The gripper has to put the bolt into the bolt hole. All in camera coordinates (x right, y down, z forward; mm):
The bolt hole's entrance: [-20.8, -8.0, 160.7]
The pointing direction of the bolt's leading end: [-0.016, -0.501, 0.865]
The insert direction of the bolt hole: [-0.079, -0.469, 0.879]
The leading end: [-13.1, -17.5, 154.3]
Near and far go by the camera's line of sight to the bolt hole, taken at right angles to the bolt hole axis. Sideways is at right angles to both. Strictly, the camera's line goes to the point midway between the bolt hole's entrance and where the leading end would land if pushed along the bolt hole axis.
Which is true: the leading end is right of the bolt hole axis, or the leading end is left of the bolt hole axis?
Right

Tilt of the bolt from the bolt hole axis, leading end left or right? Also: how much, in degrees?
Right, 3°

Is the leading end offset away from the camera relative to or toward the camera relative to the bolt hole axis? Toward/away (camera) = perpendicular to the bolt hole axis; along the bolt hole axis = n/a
Toward

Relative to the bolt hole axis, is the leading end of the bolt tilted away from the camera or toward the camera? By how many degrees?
Toward, 2°
